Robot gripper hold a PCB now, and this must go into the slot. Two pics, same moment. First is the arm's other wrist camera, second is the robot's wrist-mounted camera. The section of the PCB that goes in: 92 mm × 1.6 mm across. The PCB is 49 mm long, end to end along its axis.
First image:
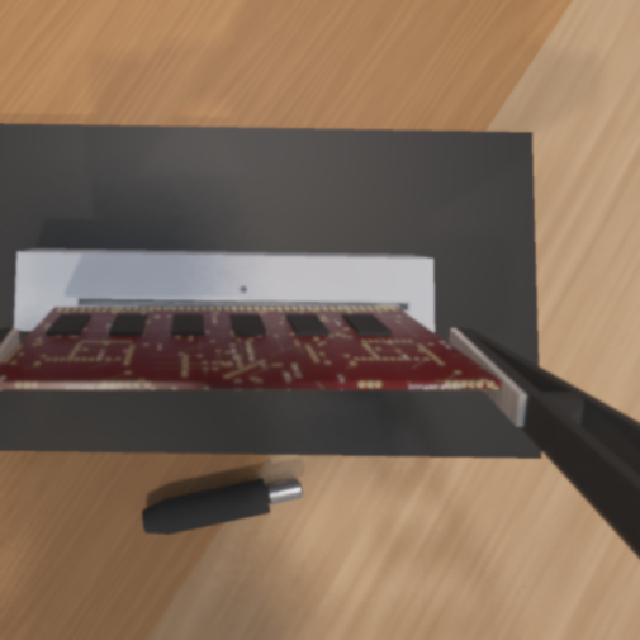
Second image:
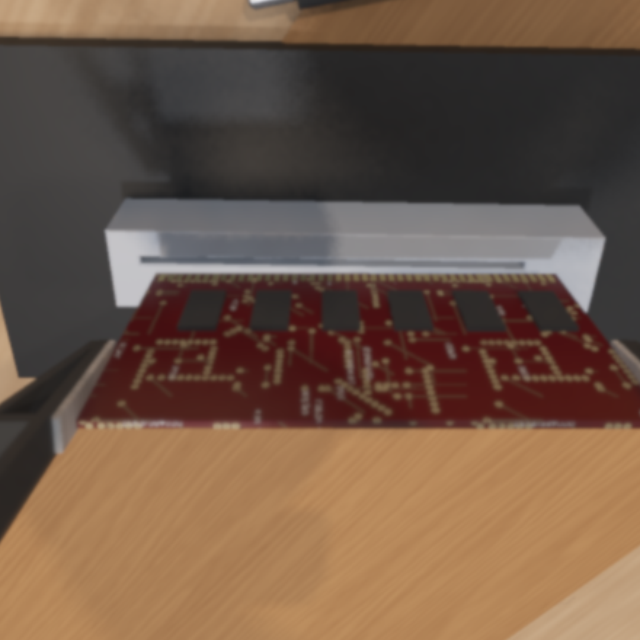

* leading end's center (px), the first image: (226, 309)
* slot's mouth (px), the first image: (243, 304)
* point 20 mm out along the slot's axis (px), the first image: (251, 317)
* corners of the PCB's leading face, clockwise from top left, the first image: (63, 306), (389, 306), (388, 312), (63, 312)
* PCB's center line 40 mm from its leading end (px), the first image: (238, 366)
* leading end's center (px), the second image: (355, 275)
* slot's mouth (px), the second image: (332, 263)
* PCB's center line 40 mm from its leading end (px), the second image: (367, 388)
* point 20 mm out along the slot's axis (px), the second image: (334, 316)
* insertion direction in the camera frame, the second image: [0.00, -0.42, 0.91]
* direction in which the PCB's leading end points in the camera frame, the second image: [0.00, -0.32, 0.95]
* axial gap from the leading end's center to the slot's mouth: 5.7 mm
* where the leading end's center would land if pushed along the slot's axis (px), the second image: (354, 262)
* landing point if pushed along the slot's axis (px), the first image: (225, 306)
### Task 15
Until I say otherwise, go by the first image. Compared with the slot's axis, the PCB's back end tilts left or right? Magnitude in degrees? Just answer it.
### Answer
left, 0.1 degrees
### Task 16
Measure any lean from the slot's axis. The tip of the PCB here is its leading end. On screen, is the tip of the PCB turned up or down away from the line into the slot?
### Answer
up
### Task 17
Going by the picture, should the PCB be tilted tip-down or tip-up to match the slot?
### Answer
tip-down
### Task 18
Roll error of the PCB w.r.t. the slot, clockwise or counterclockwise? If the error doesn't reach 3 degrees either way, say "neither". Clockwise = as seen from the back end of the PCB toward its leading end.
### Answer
neither
